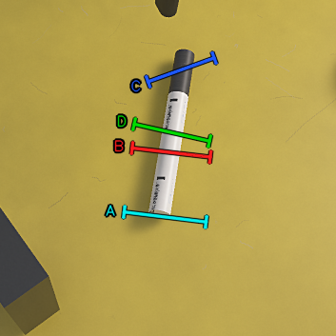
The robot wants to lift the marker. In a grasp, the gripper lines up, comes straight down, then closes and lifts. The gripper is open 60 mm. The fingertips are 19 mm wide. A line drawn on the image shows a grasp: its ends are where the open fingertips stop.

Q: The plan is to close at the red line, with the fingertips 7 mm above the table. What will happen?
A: It's held firmly, and lifts cleanly.
